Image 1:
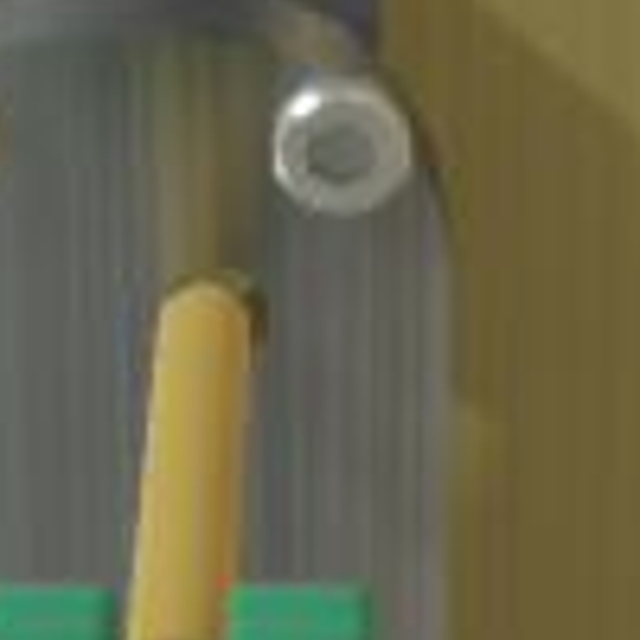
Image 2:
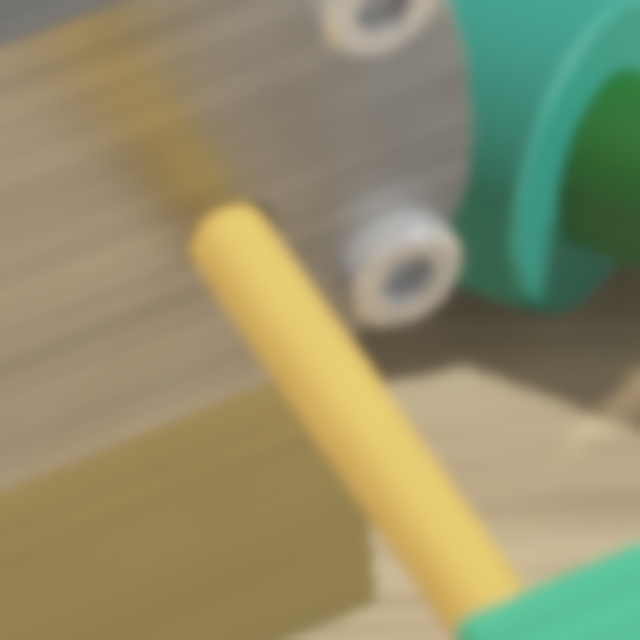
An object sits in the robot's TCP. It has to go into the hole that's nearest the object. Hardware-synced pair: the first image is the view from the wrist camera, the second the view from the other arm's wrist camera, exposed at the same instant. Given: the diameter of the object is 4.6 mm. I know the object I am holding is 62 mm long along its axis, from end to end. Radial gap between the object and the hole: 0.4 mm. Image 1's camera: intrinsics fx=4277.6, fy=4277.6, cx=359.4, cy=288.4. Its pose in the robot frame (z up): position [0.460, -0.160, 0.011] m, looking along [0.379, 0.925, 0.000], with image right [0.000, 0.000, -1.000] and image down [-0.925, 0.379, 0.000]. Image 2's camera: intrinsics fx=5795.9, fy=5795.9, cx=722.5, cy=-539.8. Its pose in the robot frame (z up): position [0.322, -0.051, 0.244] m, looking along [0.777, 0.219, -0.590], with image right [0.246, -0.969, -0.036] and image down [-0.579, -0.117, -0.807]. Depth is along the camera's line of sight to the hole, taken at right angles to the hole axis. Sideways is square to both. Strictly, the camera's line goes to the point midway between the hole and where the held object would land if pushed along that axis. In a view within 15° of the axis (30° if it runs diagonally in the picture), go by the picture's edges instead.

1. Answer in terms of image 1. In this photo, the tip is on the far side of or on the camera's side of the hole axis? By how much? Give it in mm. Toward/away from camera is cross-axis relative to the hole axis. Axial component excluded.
Far side, 0.5 mm
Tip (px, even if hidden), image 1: [204, 322]
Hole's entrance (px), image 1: [217, 313]
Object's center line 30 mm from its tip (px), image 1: [182, 608]
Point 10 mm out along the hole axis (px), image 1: [211, 400]
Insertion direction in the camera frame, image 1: [0.00, -0.42, 0.91]
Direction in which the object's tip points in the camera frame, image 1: [0.00, -0.42, 0.91]
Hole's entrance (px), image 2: [231, 238]
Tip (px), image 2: [224, 234]
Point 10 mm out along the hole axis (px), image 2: [308, 348]
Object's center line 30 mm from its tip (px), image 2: [466, 580]
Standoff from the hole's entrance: 0.2 mm
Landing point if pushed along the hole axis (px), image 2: [223, 233]
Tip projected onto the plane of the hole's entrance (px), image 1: [204, 321]
